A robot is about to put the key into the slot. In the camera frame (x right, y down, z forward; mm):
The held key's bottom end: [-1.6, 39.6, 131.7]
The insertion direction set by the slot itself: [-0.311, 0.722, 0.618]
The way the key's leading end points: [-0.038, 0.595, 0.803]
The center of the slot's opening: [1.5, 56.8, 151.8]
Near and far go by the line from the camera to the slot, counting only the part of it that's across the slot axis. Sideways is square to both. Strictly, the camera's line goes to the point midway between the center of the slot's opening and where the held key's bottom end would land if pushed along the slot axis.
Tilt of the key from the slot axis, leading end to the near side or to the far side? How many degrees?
Far side, 19°
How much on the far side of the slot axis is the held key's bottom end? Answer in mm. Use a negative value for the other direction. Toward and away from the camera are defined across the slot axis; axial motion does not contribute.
-8.8
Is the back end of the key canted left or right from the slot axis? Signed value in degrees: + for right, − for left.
-8
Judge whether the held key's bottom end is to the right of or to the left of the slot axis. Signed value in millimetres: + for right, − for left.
-7.9
